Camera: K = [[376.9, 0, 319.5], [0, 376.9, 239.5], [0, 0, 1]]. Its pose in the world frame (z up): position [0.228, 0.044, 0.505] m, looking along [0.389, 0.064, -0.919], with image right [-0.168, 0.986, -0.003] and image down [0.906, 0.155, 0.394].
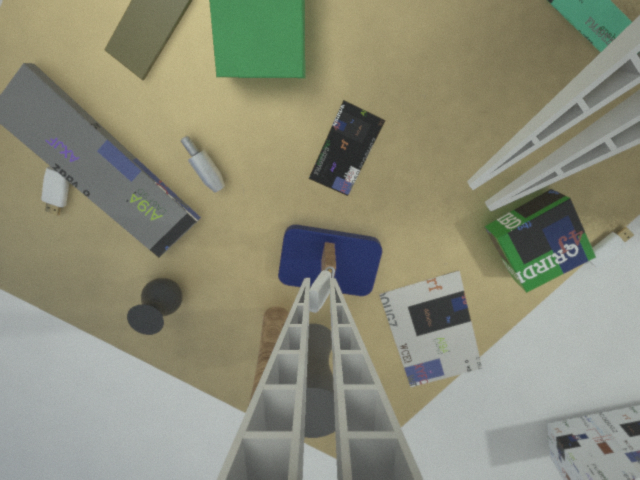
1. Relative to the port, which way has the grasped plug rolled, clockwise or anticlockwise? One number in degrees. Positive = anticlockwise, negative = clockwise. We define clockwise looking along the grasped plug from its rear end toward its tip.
10
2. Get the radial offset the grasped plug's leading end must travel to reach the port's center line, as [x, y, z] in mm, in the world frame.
[1.9, -0.1, 0.0]
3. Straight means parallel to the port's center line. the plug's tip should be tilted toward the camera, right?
yes
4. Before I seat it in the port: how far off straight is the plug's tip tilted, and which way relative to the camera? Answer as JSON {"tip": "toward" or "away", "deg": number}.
{"tip": "away", "deg": 4}
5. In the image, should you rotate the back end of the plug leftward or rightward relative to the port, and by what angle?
Rightward, 17°
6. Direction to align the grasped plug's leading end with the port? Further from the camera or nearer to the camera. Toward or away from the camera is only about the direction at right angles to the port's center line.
further
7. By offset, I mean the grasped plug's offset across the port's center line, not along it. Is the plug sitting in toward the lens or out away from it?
in
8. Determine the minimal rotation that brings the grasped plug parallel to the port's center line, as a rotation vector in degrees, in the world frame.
[-17, 0, 0]
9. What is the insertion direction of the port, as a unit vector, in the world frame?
[0.00, 0.00, -1.00]
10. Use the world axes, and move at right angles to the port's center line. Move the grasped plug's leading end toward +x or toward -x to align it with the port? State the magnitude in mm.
+x, 1.9 mm
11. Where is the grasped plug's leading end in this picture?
[329, 276]
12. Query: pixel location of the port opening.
[328, 275]
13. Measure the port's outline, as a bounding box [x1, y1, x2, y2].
[325, 268, 332, 282]
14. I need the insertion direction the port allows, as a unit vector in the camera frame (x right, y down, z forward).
[0.00, -0.39, 0.92]
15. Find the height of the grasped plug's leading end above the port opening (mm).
3.8 mm
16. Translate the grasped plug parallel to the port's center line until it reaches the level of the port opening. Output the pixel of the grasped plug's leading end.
[329, 272]
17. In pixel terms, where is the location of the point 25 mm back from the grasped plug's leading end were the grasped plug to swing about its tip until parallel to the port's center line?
[330, 302]
